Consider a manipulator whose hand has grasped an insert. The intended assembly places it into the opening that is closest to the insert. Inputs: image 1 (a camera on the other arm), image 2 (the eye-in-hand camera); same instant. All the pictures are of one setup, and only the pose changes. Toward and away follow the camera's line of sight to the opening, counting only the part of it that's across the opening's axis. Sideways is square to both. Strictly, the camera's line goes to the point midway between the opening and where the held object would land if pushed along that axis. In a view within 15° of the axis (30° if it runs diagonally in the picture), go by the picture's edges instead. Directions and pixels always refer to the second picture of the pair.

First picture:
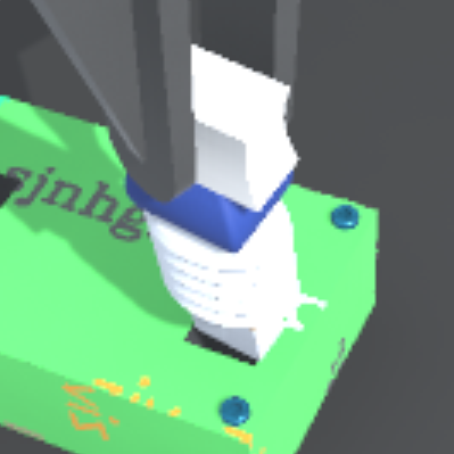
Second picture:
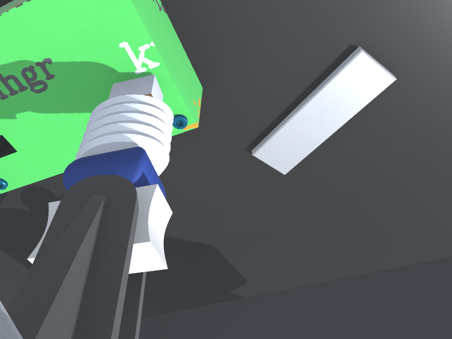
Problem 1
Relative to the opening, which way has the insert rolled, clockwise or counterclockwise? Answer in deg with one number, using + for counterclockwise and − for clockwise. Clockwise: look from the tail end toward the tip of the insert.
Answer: -9

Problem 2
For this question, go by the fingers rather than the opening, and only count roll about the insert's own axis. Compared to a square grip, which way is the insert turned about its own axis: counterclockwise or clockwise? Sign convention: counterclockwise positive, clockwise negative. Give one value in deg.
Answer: 14

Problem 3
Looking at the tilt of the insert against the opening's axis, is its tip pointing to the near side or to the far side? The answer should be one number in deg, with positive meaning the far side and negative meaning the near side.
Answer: -4

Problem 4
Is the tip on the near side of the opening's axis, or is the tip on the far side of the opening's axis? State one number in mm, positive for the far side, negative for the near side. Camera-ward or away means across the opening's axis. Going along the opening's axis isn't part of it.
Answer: -2.7

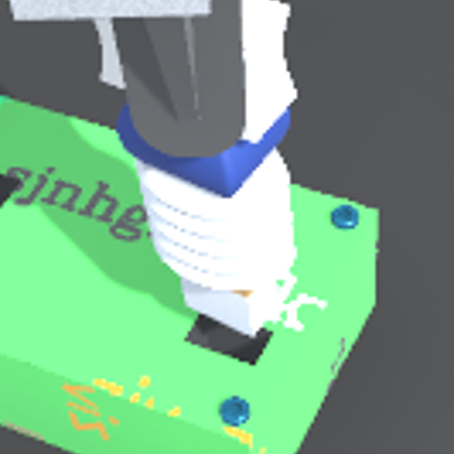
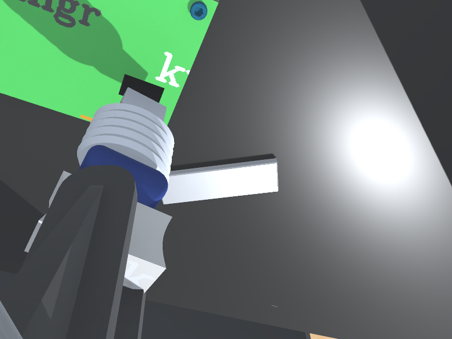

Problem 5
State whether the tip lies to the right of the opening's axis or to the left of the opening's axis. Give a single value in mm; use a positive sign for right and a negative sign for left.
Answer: 1.8

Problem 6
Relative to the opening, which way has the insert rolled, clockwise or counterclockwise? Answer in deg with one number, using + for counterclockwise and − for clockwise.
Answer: -8

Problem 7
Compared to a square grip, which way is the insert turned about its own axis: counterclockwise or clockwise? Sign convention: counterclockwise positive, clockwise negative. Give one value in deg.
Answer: -31

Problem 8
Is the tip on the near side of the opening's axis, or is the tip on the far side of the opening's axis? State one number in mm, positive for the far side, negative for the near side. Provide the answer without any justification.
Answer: 0.2

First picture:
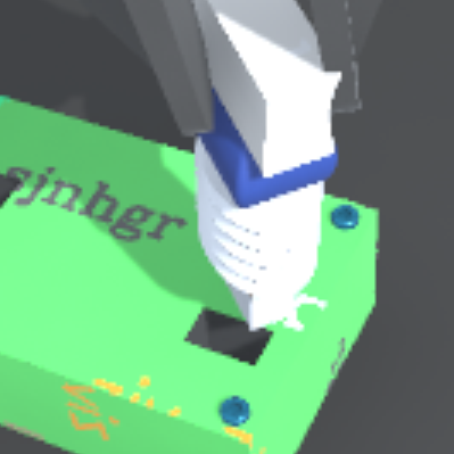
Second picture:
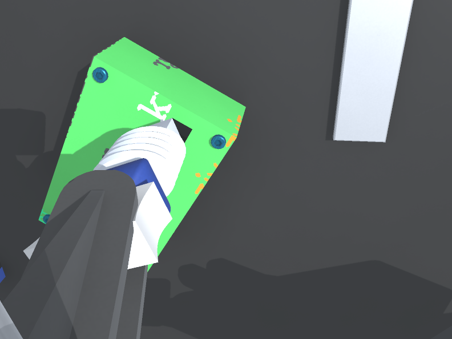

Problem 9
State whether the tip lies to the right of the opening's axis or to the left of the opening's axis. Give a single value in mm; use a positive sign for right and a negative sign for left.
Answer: -6.3

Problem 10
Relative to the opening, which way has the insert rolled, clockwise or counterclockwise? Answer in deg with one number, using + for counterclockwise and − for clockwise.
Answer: -40

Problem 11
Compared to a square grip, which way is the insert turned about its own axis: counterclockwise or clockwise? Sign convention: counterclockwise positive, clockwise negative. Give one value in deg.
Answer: 22

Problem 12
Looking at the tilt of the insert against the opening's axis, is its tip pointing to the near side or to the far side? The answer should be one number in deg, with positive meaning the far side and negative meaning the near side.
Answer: 6

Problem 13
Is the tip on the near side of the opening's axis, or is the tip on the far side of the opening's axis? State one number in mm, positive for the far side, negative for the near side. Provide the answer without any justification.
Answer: -3.5

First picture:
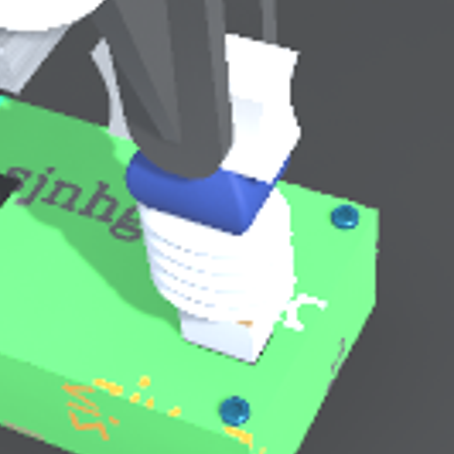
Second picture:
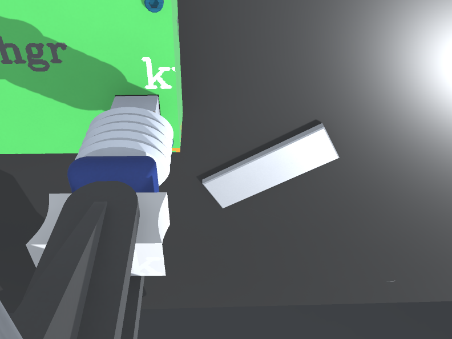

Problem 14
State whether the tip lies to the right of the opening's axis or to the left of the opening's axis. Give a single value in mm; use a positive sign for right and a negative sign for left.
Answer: 0.0

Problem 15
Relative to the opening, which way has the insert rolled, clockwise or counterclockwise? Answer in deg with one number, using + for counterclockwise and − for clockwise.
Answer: 0

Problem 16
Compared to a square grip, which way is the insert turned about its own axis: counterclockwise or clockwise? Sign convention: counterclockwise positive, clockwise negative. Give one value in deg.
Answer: 0

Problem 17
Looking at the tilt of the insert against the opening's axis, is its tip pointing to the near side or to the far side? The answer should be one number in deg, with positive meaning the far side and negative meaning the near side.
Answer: 0

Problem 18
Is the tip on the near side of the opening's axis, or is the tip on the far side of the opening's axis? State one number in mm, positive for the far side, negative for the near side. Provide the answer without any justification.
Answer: 0.0

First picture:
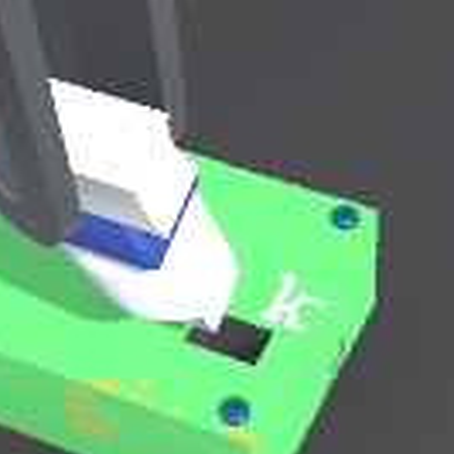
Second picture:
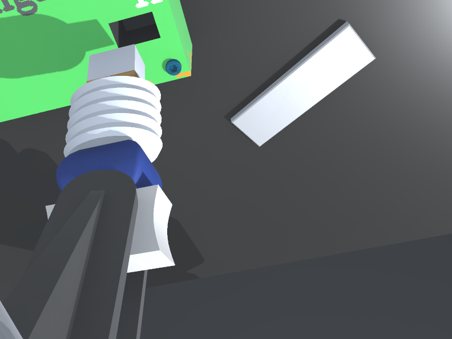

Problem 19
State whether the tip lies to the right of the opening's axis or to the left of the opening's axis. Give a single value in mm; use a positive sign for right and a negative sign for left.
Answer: -1.7

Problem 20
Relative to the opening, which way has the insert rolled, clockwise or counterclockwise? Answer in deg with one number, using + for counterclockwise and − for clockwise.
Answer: -1

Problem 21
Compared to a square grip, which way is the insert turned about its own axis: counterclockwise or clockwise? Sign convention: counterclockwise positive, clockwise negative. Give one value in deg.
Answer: 14

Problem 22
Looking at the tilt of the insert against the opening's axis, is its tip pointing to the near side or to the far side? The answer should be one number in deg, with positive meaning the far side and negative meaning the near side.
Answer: -16

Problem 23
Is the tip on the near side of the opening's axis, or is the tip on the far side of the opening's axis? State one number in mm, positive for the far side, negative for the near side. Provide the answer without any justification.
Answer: 6.8
